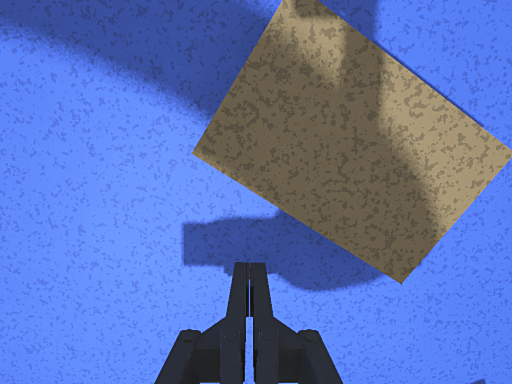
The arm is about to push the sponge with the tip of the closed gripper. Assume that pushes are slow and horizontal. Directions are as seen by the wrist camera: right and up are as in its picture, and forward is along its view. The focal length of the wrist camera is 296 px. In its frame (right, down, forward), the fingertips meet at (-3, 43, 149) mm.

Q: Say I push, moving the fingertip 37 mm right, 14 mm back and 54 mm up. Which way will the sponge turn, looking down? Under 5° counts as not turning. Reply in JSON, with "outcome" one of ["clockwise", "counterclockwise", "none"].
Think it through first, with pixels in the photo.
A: The push goes from (249, 277) to (331, 167).
In the photo, it goes mostly up.
The center of mass is at (343, 148).
The push's line passes through the center of mass.
Pushing up, through the center of mass, slides it with almost no turn.
Answer: {"outcome": "none"}
